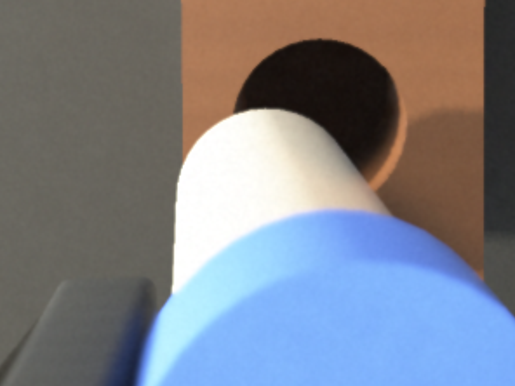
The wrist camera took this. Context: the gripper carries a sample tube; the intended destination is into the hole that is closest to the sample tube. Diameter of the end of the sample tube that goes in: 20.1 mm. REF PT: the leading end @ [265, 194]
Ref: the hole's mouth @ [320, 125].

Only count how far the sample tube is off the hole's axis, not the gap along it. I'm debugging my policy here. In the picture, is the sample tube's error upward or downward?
Downward
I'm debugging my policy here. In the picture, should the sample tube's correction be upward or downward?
Upward
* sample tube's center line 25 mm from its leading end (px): [281, 244]
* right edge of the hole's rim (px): [406, 124]
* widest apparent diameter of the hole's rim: 175 px
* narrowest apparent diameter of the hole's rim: 171 px
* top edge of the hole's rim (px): [319, 38]
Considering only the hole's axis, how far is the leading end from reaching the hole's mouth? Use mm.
Unclear when looking along the axis: probably 0 to 12 mm. A side view would settle it.
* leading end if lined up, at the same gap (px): [321, 137]
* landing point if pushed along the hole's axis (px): [268, 179]
